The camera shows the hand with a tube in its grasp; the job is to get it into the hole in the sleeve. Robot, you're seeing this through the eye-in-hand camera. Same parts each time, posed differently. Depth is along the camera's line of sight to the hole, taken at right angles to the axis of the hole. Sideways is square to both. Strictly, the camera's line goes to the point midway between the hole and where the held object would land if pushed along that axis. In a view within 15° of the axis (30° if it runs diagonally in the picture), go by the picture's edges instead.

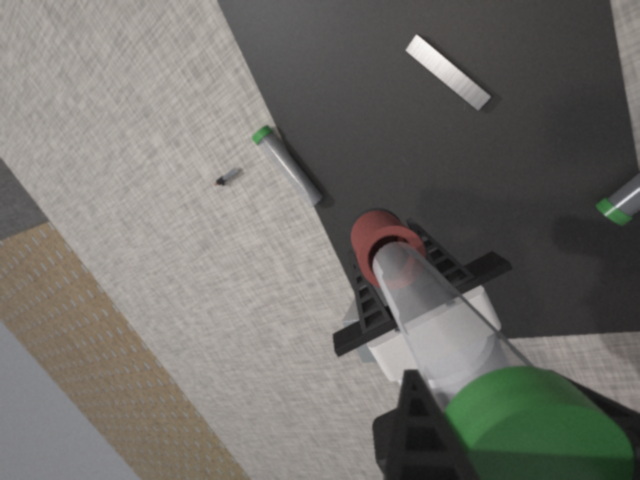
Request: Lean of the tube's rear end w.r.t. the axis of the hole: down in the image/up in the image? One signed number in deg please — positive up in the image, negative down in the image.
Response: 0.0
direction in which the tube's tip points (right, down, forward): [0.01, -0.23, 0.97]

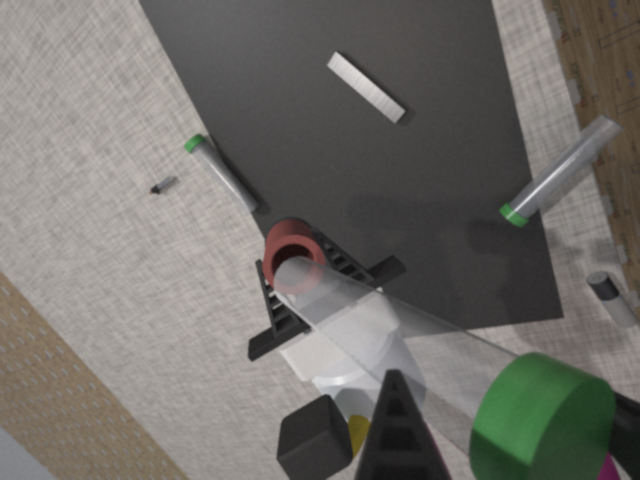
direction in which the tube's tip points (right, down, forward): [-0.47, -0.16, 0.87]

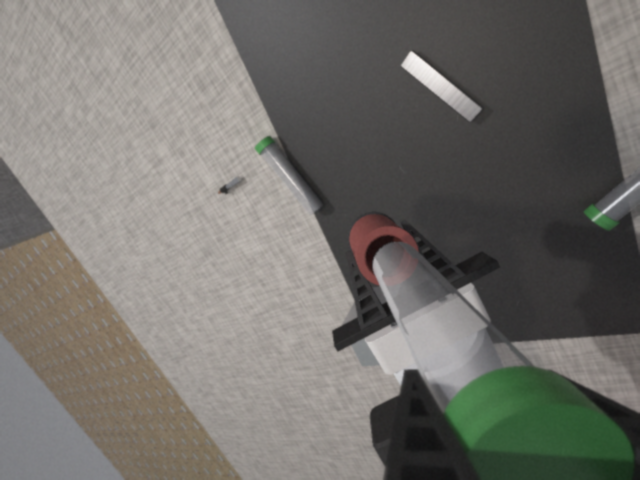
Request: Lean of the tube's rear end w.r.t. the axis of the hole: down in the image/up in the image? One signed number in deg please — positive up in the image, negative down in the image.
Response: -1.8
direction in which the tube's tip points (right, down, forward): [0.01, -0.23, 0.97]

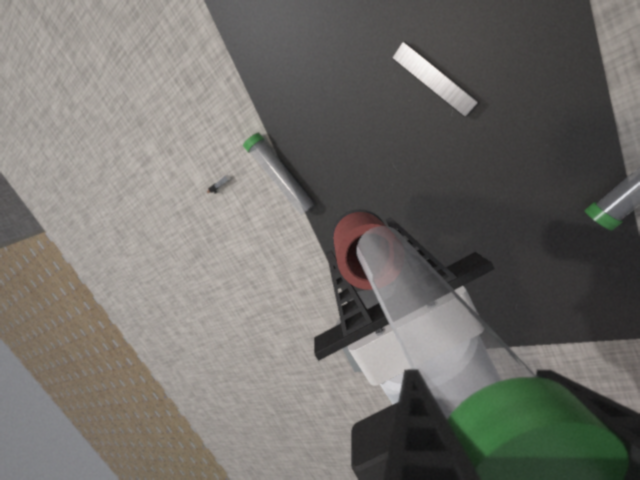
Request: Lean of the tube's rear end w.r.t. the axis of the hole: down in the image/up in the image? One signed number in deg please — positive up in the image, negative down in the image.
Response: -7.3
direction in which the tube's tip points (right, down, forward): [-0.07, -0.32, 0.95]

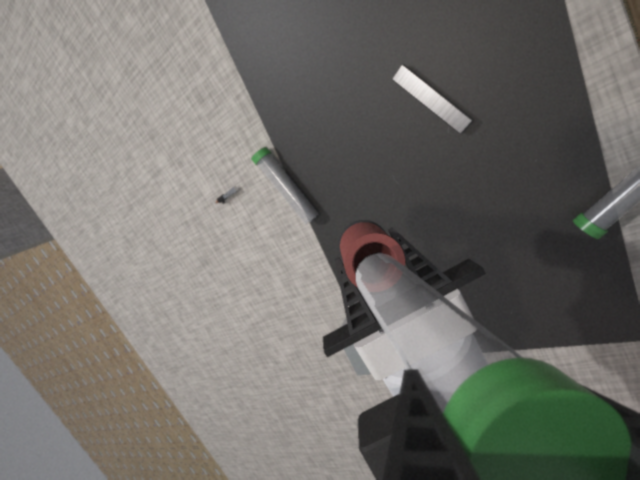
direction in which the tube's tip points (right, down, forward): [-0.07, -0.17, 0.98]

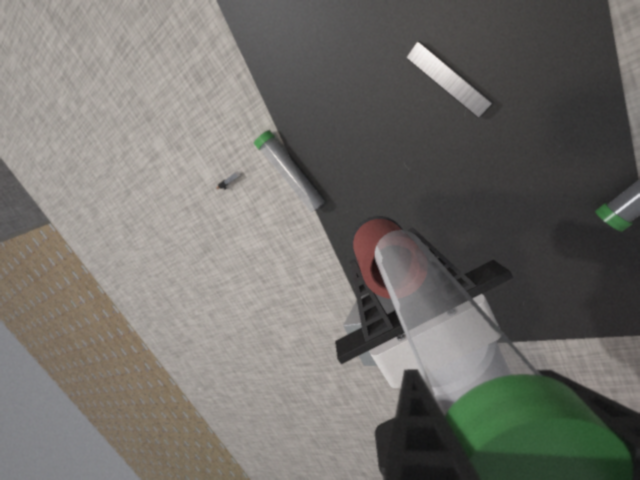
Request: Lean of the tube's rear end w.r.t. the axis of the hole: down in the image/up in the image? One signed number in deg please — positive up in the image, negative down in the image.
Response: -3.9
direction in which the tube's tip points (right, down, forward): [0.01, -0.30, 0.95]

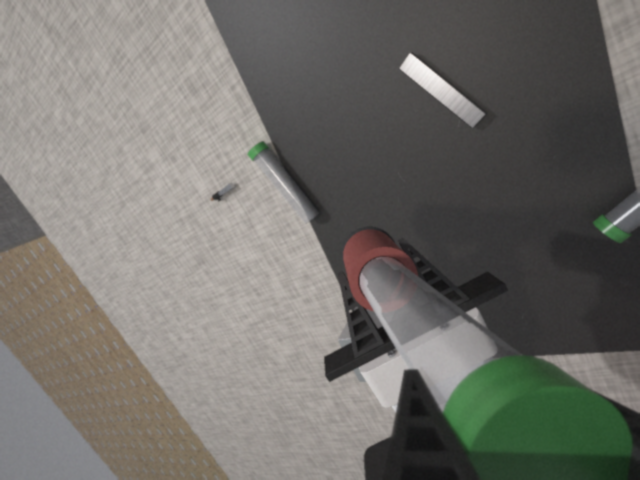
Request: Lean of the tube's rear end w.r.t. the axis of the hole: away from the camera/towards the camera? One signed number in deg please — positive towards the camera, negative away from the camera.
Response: +0.8
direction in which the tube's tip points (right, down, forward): [-0.05, -0.15, 0.99]

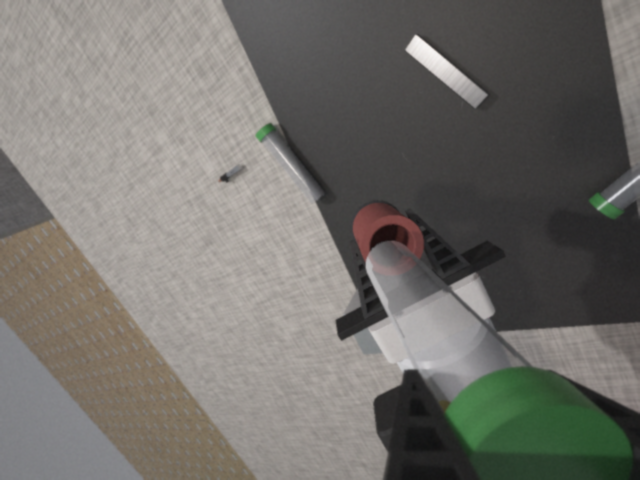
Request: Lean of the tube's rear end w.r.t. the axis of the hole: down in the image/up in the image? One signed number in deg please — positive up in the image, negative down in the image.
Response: -0.2
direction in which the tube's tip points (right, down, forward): [-0.03, -0.24, 0.97]
